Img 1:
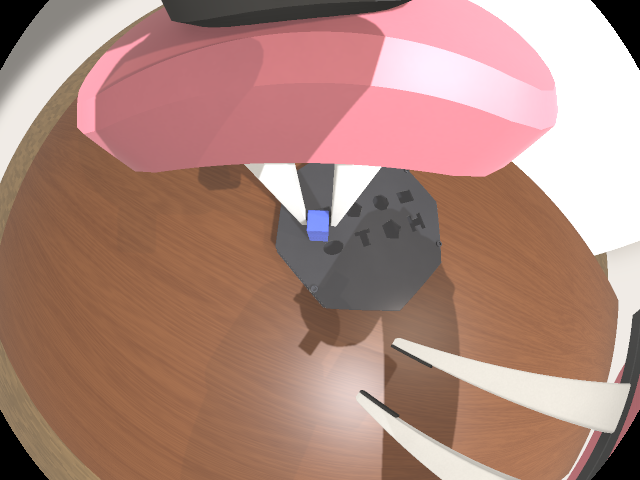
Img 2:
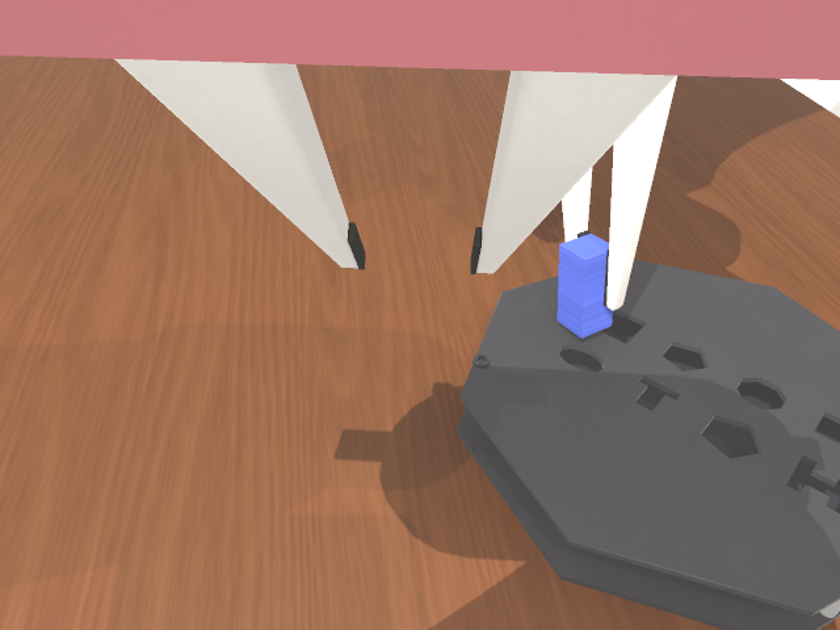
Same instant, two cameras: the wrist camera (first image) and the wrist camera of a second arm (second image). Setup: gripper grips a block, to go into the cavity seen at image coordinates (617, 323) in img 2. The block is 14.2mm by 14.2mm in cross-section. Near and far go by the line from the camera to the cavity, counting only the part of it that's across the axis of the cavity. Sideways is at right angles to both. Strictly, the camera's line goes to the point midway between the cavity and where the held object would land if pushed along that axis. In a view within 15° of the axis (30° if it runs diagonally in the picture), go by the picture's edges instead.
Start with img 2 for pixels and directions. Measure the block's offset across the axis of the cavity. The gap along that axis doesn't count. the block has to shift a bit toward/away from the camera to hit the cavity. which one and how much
away, 8.8 mm

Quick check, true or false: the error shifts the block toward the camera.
True

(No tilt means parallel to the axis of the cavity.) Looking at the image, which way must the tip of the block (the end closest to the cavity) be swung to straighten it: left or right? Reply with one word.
left

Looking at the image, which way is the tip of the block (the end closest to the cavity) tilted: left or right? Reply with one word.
right

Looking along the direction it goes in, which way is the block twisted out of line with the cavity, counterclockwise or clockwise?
It's twisted 21° clockwise out of line.
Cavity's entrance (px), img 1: [323, 217]
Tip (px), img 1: [319, 232]
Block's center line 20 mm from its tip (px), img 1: [318, 225]
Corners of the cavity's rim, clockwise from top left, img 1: [310, 210], [329, 205], [335, 223], [316, 229]
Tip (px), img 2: [584, 324]
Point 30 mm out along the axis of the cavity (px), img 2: [634, 258]
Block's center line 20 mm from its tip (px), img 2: [586, 278]
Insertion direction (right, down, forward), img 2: [-0.03, 0.78, 0.62]
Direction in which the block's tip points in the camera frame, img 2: [0.08, 0.84, 0.54]
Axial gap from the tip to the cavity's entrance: 2.9 mm
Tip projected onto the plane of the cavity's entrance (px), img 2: [582, 330]
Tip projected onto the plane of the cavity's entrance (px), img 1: [319, 233]
